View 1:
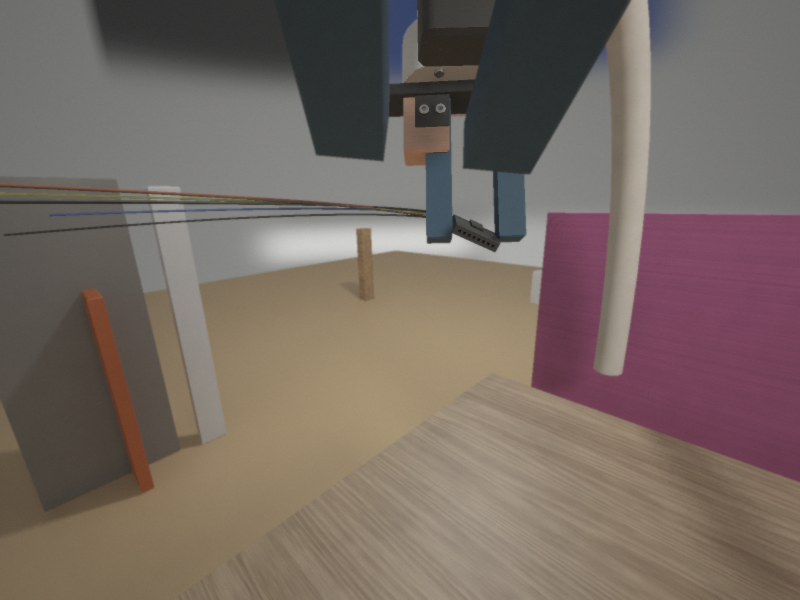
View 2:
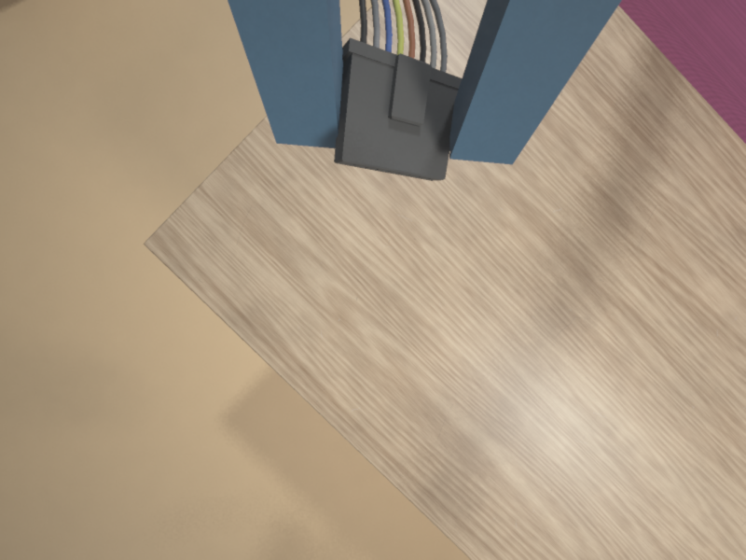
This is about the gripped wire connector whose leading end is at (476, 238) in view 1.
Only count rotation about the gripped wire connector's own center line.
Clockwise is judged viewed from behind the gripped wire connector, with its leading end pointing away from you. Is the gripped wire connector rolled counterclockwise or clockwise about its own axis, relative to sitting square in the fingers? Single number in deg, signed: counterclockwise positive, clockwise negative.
25
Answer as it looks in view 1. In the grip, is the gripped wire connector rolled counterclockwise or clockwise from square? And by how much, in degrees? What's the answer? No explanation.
25° clockwise
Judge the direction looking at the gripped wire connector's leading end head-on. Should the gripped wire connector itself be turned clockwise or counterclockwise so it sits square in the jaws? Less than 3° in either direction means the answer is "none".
Counterclockwise
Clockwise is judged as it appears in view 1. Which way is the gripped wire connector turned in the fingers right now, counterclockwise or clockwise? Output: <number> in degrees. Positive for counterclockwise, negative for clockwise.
-25
